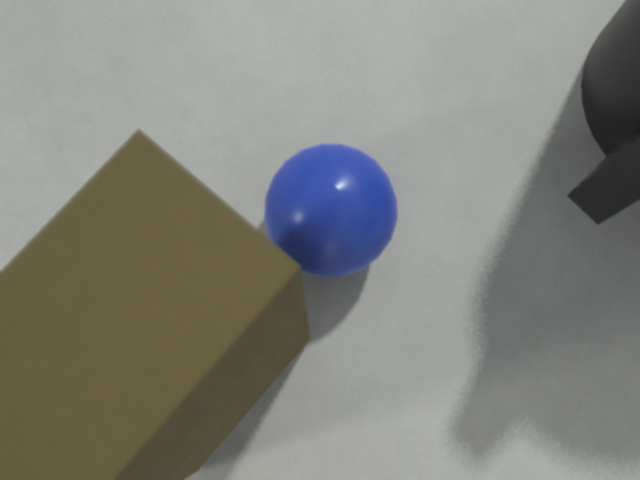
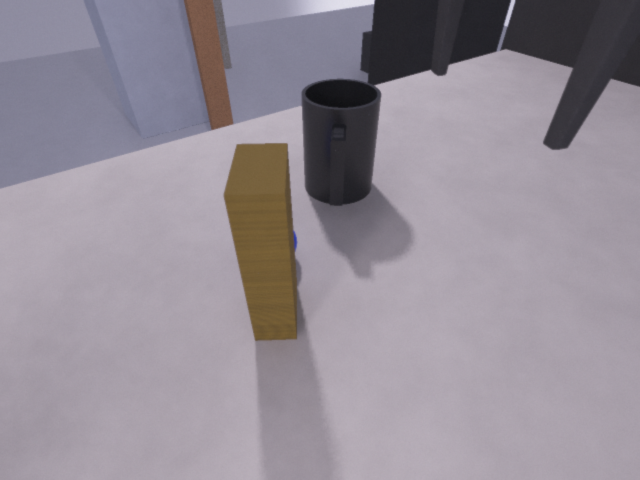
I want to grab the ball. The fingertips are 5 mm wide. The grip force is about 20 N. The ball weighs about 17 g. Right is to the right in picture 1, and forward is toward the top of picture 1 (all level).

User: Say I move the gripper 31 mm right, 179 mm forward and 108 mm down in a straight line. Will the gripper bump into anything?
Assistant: No.
